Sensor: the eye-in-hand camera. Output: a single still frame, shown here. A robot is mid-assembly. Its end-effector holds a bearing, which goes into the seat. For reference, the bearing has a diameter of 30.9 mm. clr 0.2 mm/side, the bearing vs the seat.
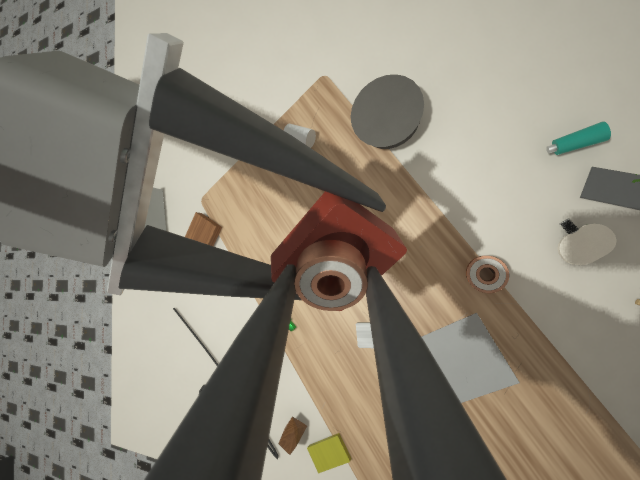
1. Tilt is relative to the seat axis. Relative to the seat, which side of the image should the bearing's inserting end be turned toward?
Left
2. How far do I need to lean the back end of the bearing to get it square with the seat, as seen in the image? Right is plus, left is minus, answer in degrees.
11°
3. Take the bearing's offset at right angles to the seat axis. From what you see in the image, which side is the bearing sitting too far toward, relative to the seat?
The left
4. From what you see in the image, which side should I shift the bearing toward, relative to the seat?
The right
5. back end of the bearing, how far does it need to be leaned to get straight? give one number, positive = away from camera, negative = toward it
+4°
